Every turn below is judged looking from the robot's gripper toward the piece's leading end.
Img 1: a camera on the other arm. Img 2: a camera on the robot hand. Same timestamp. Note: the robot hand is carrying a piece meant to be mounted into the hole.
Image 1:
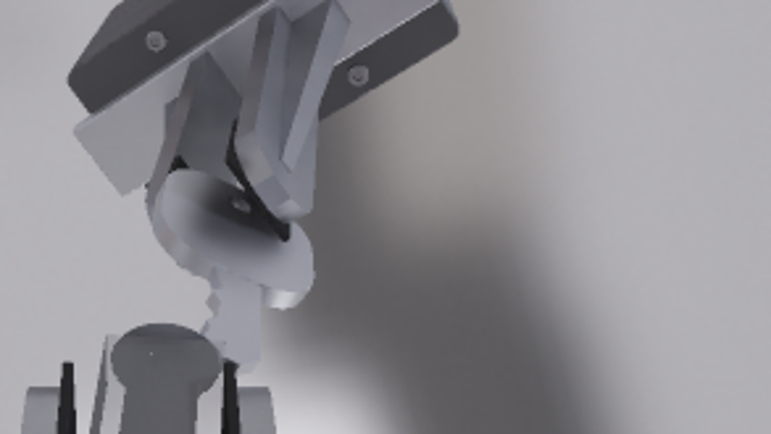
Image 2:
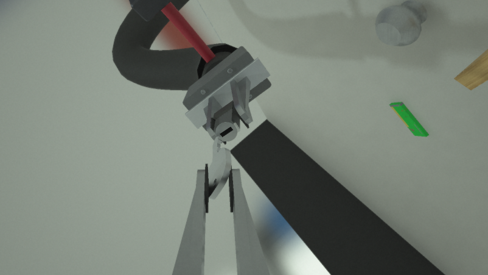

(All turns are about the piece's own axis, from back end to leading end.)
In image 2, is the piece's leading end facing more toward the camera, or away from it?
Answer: away

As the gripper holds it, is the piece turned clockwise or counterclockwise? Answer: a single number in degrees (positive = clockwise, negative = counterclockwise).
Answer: 27

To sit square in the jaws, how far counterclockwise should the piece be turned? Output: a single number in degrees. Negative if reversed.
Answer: 27
